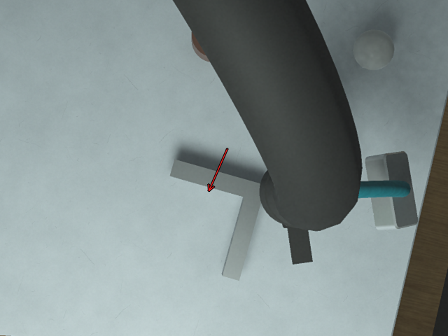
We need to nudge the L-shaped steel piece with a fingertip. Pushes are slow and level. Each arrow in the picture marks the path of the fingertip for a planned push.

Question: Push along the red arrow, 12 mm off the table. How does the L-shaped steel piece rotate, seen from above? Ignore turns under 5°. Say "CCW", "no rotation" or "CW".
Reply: CCW
